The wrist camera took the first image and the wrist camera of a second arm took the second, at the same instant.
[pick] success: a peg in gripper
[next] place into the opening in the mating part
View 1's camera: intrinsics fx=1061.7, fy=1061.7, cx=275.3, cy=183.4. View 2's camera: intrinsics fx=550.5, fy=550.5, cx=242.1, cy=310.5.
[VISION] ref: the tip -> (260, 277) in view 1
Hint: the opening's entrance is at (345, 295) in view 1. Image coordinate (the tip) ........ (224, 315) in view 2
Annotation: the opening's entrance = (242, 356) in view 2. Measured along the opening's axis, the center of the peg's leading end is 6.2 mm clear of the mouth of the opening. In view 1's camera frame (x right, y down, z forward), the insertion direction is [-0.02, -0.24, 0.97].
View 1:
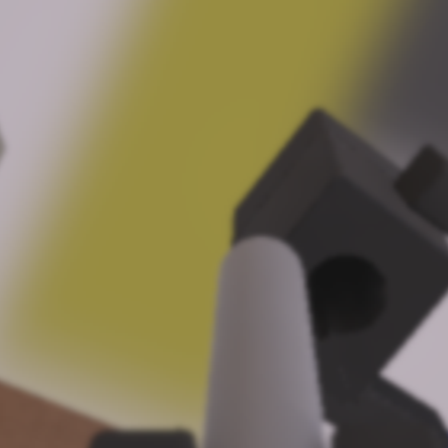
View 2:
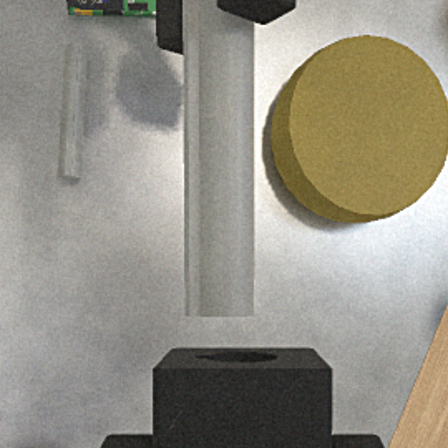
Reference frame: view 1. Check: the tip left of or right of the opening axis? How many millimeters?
left, 11.3 mm
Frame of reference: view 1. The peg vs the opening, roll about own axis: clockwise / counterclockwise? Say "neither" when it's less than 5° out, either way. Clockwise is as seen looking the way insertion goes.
counterclockwise
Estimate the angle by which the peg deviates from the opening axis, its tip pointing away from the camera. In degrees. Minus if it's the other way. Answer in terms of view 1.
0
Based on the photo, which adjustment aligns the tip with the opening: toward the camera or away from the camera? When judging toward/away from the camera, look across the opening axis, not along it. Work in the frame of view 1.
away
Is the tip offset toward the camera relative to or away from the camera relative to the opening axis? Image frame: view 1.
toward
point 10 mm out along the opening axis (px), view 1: (351, 320)
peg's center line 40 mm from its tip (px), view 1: (263, 409)
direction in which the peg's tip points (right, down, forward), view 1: [-0.02, -0.24, 0.97]
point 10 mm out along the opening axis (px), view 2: (242, 298)
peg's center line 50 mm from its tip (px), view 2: (224, 47)
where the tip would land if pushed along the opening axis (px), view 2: (224, 347)
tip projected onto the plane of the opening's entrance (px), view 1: (260, 262)
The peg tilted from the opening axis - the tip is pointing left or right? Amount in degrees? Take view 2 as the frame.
0°
